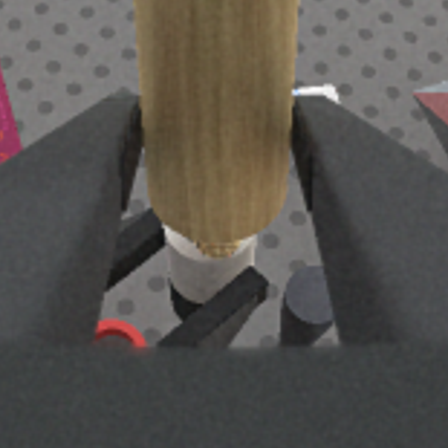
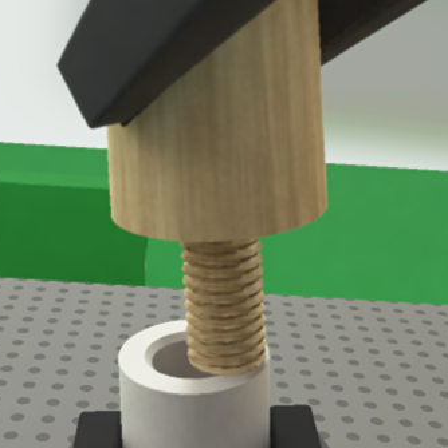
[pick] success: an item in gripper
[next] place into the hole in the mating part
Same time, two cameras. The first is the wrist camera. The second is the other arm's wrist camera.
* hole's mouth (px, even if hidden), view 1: [210, 221]
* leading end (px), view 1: [217, 238]
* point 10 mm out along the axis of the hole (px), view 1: [209, 196]
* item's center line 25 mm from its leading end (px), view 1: [217, 167]
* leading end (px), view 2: [227, 357]
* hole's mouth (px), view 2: [193, 353]
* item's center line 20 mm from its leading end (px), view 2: [218, 202]
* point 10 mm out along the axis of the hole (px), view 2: [191, 279]
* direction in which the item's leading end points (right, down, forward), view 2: [0.06, 0.98, 0.17]
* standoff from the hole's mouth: 0.3 mm
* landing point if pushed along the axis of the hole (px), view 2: [227, 359]
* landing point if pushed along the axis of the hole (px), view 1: [217, 239]

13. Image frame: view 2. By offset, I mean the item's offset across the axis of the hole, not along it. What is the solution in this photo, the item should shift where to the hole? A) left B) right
A

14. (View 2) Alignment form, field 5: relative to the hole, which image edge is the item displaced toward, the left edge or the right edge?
Right edge

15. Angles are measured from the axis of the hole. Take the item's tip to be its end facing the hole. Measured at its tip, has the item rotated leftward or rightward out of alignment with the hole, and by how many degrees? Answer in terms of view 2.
Rightward, 2°

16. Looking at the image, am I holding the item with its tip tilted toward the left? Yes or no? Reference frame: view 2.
No

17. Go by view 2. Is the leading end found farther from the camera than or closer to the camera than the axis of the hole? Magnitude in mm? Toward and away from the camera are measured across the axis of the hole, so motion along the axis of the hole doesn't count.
1.7 mm closer

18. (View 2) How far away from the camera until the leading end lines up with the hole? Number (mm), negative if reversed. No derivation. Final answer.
1.7

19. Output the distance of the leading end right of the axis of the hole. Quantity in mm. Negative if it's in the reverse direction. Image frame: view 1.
1.5
